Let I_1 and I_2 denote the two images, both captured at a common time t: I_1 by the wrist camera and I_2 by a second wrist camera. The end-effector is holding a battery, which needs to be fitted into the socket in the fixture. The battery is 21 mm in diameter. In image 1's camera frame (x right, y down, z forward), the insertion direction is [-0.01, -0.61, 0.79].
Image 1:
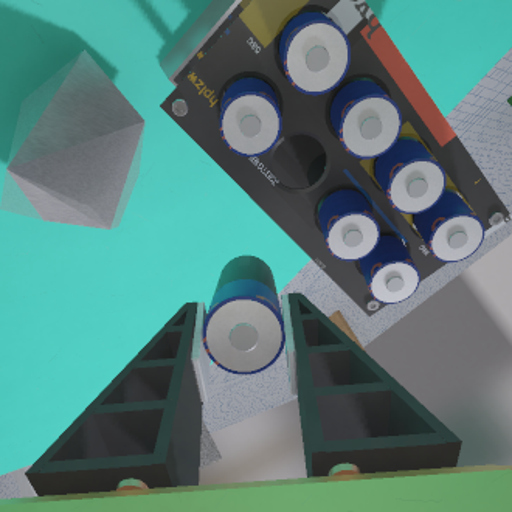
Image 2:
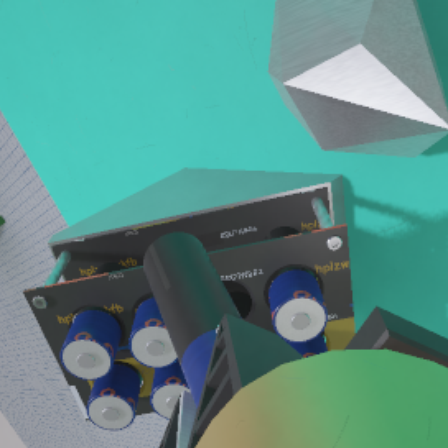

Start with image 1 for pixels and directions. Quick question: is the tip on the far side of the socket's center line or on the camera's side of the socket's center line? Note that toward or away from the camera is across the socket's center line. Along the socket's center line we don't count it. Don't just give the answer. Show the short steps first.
Image 1: tip at (246,282), socket at (299,163)
Image 2: tip at (174,260), socket at (226,304)
Let g be the gap along the axis, d the offset away from image 1's camera, and s the offset to the right in image 1
s ≈ -25.6 mm
In image 1 it looks 35.4 mm out along the axis: 0.34 g + 0.93 d + 0.17 s = 35.4
In image 2 it looks -14.8 mm out along the axis: 0.48 g - 0.37 d + 0.8 s = -14.8
Solving: g = 34.9 mm, d = 30.0 mm
Answer: Far side
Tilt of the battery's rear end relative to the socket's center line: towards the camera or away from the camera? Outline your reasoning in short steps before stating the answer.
Tip at (246,282)
50 mm back along its center line: (244,316)
If it were straight, that would be at (247,368)
The difference has a component of 46.2 px towards the camera
At about 2.67 px/mm, that's 46.2 / 2.67 = 17.3 mm
Its rear end leans asin(17.3 / 50) = 20° that way, so its tip points away from the camera
Answer: Towards
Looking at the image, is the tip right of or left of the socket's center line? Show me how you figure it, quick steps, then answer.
Tip at (246,282), socket at (299,163)
Gap along the axis ≈ 34.9 mm
Pushed straight in, it lands at (246,240)
Its miss has a component of 61.7 px left
Scale that way ≈ 2.41 px/mm
Offset = 61.7 / 2.41 = 25.6 mm
Answer: Left
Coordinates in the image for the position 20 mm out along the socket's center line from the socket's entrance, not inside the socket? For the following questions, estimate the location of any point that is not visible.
(304,182)
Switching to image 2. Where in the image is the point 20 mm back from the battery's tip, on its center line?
(190,296)
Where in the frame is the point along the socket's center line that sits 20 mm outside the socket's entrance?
(226,329)
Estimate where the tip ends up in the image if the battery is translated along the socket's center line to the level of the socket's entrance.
(180,222)
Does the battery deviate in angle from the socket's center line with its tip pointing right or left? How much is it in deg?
18 degrees left
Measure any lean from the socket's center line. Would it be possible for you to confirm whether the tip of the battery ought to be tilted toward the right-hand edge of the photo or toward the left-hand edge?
It ought to be tilted toward the right-hand edge.
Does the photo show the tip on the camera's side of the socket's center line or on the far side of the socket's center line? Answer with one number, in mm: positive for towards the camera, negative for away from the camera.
34.3
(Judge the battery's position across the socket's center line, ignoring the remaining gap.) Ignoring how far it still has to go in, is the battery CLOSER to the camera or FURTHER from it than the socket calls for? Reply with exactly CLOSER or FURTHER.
CLOSER
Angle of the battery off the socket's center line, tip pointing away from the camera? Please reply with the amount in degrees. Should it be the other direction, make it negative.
-9
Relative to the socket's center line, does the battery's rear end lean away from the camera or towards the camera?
Away
